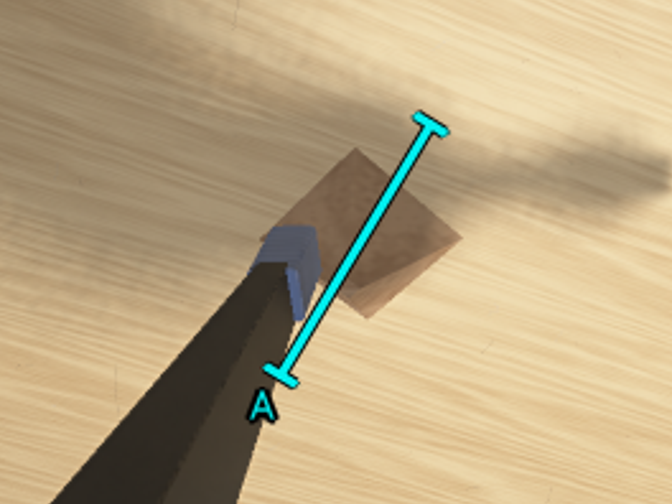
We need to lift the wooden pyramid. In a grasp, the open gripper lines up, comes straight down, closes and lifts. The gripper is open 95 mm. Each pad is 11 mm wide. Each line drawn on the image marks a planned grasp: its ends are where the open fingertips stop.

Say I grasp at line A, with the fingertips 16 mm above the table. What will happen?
It slips out of the fingers as they lift.
